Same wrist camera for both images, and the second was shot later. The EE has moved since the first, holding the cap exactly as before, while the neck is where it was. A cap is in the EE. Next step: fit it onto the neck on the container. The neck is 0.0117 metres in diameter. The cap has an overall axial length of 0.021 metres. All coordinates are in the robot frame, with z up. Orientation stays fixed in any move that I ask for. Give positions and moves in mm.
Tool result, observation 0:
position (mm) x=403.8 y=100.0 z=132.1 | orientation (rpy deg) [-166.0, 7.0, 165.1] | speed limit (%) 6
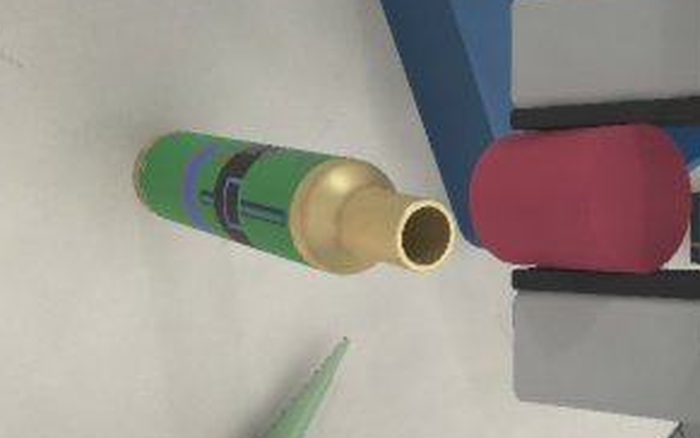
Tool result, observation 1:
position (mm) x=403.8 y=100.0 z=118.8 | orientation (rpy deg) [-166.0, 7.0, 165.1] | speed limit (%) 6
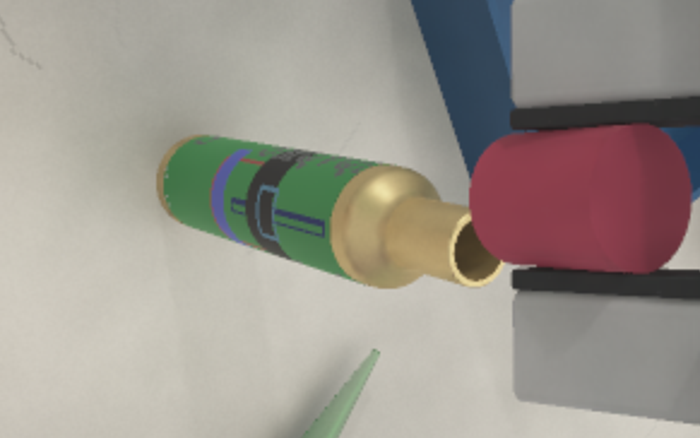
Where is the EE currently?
x=403.8 y=100.0 z=118.8
